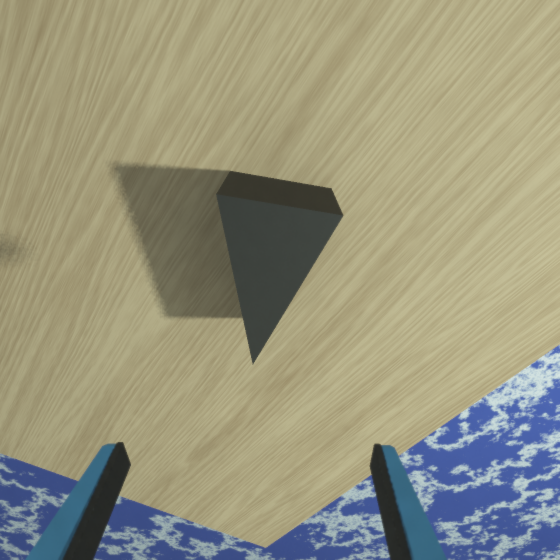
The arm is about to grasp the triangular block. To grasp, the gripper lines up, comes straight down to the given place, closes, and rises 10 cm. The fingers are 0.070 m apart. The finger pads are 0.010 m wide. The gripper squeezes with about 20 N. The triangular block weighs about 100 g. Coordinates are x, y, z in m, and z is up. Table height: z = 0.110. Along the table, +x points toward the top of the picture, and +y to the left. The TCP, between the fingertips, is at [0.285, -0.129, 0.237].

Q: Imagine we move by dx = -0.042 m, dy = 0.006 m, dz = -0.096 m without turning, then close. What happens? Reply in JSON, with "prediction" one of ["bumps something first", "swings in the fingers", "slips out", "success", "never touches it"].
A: {"prediction": "success"}

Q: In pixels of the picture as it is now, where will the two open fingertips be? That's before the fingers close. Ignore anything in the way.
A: [197, 344] and [316, 345]
